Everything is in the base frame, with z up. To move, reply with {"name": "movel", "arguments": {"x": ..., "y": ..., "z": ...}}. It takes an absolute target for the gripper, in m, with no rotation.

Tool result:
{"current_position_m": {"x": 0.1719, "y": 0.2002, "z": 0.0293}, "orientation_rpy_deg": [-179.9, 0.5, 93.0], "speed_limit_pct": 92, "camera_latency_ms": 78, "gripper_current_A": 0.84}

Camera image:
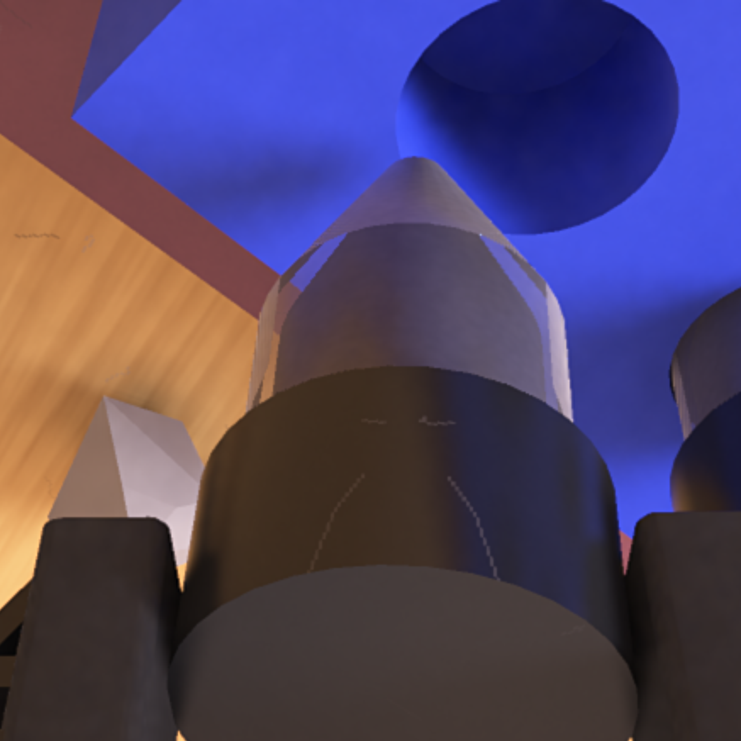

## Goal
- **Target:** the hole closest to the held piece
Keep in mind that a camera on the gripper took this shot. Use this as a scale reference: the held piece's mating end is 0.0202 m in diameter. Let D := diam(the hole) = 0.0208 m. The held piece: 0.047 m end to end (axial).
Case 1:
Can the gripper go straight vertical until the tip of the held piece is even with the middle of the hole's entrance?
{"name": "movel", "arguments": {"x": 0.1719, "y": 0.2002, "z": 0.0256}}
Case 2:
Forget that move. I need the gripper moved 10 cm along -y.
{"name": "movel", "arguments": {"x": 0.1719, "y": 0.1002, "z": 0.0293}}
